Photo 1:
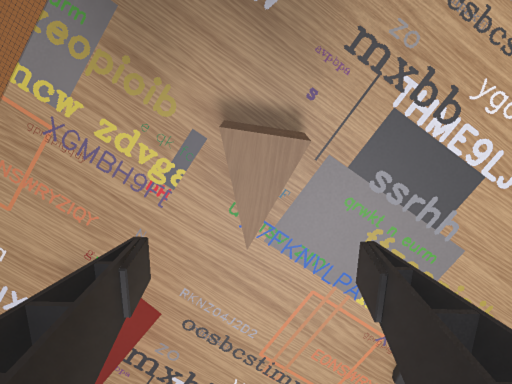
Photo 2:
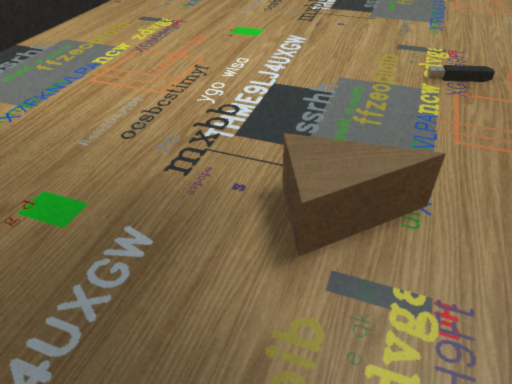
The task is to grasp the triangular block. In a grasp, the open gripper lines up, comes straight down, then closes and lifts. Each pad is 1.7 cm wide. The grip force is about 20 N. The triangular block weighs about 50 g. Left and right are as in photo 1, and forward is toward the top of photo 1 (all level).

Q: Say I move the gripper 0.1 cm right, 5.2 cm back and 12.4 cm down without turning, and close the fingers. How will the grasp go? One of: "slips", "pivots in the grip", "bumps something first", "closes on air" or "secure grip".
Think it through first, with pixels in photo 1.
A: Open fingertips: (205, 244) and (309, 246)
Their height above the table: 2.2 cm
Way in: clear.
The fingers overlap it by 1.5 cm from their tips.
Width at the pads: 0.2 cm
Once gripped, the pads press on it about 20° from head-on.
Weight: about 50 g
Center of mass: (258, 168), 5.0 cm horizontally from the middle of where it's gripped
The pads can hold that.
Answer: secure grip
